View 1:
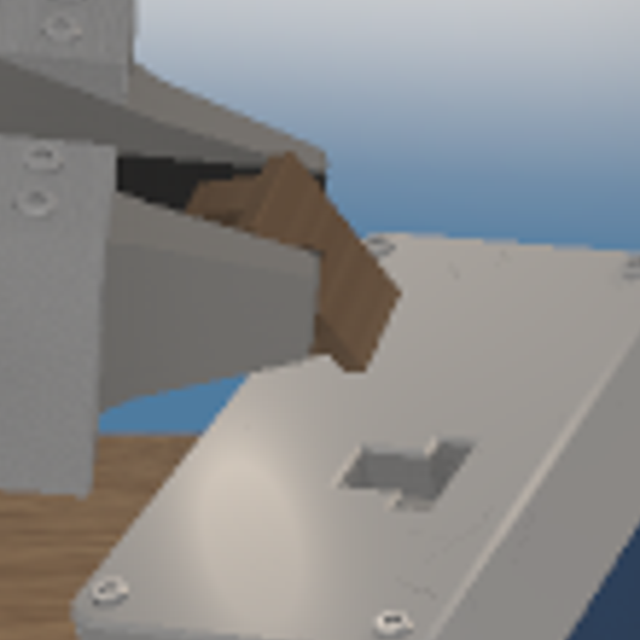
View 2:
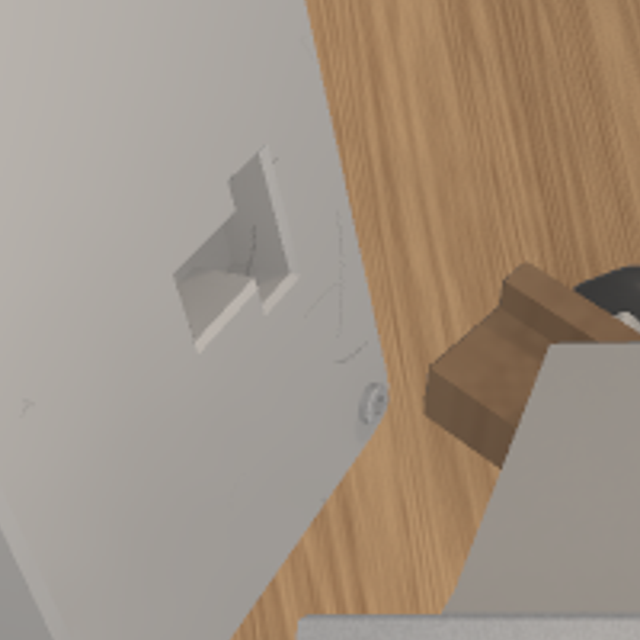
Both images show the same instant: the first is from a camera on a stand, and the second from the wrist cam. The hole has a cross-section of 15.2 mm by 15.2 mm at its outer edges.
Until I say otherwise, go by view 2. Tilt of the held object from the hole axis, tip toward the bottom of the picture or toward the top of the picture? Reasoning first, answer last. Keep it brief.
Tip at (470, 347)
10 mm back along its center line: (556, 405)
If it were straight, that would be at (570, 367)
The difference has a component of 39.7 px toward the bottom of the picture
At about 11.32 px/mm, that's 39.7 / 11.32 = 3.5 mm
Its rear end leans asin(3.5 / 10) = 20° that way, so its tip points toward the top of the picture
So: up
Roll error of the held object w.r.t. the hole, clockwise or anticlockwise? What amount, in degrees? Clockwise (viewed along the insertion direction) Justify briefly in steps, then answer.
Across its tip, its midline runs from (423, 389) to (514, 308)
Matched to the hole, that would run from (423, 390) to (515, 307)
So it's rolled about 1° clockwise
So: 1 deg clockwise
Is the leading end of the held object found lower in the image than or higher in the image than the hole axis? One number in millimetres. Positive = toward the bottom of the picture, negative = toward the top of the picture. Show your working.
Tip at (470, 347), hole at (237, 260)
Gap along the axis ≈ 24.6 mm
Pushed straight in, it lands at (247, 301)
Its miss has a component of 38.4 px toward the bottom of the picture
Scale that way ≈ 10.4 px/mm
Offset = 38.4 / 10.4 = 3.7 mm
So: 3.7
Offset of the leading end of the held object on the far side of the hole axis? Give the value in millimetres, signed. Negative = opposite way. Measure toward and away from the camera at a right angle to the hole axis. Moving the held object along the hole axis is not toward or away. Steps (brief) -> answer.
View 2: tip at (470, 347), hole at (237, 260)
View 1: tip at (343, 337), hole at (399, 469)
Let g be the gap along the axis, d the offset away from view 2's camera, and s the offset downward in view 2
s ≈ 3.7 mm
In view 2 it looks 22.1 mm out along the axis: 0.83 g + 0.56 d - 0.01 s = 22.1
In view 1 it looks 18.3 mm out along the axis: 0.83 g - 0.54 d - 0.12 s = 18.3
Solving: g = 24.6 mm, d = 3.1 mm
So: 3.1
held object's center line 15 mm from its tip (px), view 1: (283, 261)
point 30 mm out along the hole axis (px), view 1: (353, 282)
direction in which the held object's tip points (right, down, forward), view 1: [0.41, 0.64, 0.65]
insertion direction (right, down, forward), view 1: [0.12, 0.82, 0.56]
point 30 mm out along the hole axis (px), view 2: (519, 315)
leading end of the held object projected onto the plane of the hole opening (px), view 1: (381, 490)
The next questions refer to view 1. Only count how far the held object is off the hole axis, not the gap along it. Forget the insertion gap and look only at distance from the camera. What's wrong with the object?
Too close to the camera.
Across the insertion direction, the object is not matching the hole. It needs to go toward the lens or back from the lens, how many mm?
Back from the lens, 3.9 mm.
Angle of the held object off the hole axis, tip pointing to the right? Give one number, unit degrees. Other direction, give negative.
20
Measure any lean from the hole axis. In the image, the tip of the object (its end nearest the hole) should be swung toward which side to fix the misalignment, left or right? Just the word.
left
